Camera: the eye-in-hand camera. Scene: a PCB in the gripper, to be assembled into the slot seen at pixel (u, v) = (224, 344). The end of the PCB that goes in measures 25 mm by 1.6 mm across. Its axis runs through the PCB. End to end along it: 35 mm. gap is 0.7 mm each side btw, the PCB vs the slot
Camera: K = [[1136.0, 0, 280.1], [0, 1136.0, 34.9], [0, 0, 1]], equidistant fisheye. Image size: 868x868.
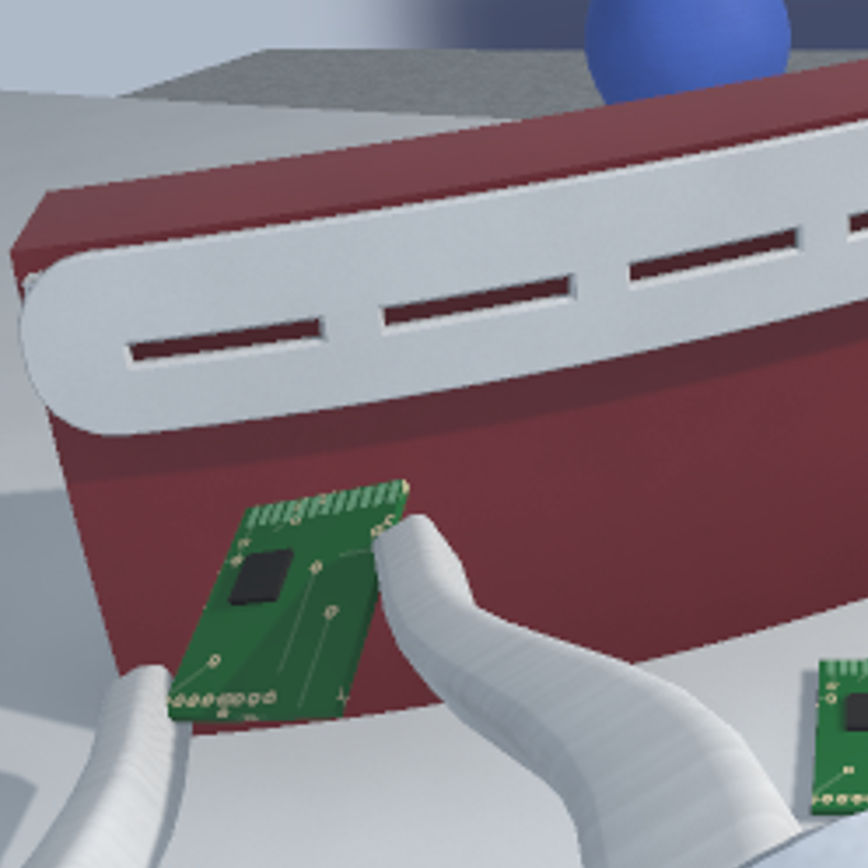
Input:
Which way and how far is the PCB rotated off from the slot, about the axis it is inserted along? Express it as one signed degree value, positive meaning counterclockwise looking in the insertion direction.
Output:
+21.7°
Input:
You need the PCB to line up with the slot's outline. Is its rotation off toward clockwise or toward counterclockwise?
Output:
It's off toward counterclockwise.
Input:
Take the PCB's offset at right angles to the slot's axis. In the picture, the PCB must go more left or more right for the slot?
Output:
More left
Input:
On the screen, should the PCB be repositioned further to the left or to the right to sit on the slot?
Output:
It should be repositioned further to the left.
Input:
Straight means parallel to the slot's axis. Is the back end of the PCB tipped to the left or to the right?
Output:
left
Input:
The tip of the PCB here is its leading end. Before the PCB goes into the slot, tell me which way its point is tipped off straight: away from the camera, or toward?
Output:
Toward
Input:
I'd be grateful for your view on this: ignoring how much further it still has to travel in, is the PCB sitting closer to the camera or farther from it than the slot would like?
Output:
farther
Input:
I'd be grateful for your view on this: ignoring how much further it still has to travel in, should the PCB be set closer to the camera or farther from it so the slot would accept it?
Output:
closer
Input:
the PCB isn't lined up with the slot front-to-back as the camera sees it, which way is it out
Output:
back, away from the camera
